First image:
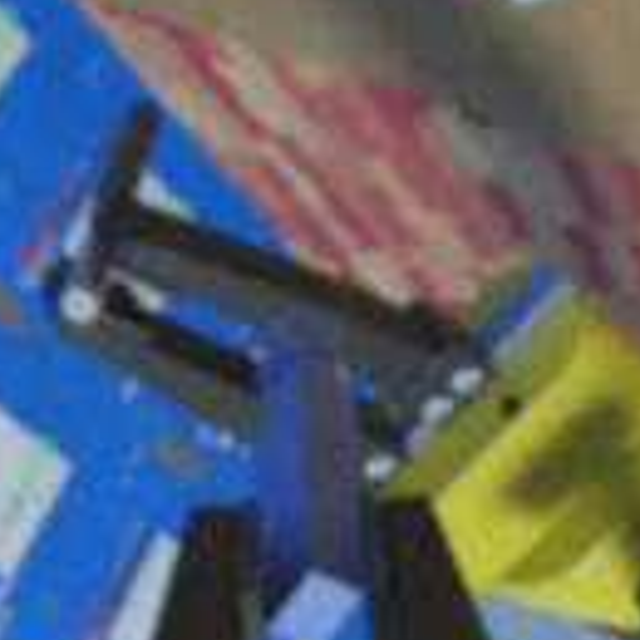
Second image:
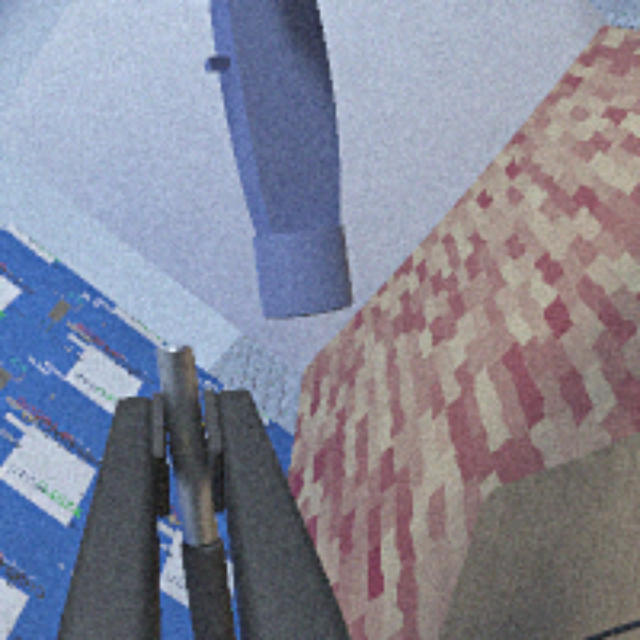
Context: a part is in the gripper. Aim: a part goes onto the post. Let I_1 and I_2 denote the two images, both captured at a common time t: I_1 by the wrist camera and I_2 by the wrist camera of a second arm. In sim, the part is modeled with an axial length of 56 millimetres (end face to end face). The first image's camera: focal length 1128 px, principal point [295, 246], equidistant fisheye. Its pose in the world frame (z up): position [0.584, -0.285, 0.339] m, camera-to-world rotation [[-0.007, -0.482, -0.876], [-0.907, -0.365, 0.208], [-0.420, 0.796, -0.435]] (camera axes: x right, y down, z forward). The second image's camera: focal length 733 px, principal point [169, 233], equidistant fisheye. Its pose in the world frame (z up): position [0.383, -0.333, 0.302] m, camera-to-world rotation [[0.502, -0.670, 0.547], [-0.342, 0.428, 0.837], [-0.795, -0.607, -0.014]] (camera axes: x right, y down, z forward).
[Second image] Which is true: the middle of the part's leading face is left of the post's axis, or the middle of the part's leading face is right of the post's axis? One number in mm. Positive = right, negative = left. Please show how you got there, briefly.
Leading end at [308, 310], post at [173, 345]
Gap along the axis ≈ 5.5 mm
Pushed straight on, it lands at [313, 353]
Its miss has a component of 136.1 px right
Scale that way ≈ 6.9 px/mm
Offset = 136.1 / 6.9 = 19.7 mm
=> 19.7

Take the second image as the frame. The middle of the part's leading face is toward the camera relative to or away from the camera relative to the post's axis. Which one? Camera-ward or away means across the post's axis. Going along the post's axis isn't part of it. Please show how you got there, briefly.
The second image: leading end at [308, 310], post at [173, 345]
The first image: leading end at [300, 348], post at [80, 306]
Let g be the gap along the axis, d the offset away from the second image's camera, and s the offset to the right in the second image
s ≈ 19.7 mm
In the second image it looks 1.9 mm out along the axis: 0.99 g + 0.13 d - 0.01 s = 1.9
In the first image it looks 31.7 mm across the axis (right is positive): -0.92 d + 0.4 s = 31.7
Solving: g = 5.5 mm, d = -25.9 mm
=> Toward

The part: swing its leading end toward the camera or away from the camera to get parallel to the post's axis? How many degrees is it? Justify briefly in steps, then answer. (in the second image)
If it were straight, the part would be seen about 84° from end-on
It's seen about 84° from end-on
Its tail end leans 84 - 84 = 0°
=> 0°

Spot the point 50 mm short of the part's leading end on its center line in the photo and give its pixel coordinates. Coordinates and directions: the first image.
[313, 575]

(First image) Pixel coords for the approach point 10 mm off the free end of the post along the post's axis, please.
[69, 338]

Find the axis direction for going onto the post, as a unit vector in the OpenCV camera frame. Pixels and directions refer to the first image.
[-0.02, -0.40, 0.91]

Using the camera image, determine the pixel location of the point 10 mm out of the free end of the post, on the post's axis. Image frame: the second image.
[165, 285]

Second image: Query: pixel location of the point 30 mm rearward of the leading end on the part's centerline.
[274, 78]

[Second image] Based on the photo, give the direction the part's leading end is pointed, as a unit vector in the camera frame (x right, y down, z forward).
[0.14, 0.99, -0.02]

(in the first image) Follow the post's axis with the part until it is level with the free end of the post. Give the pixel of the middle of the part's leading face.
[299, 330]
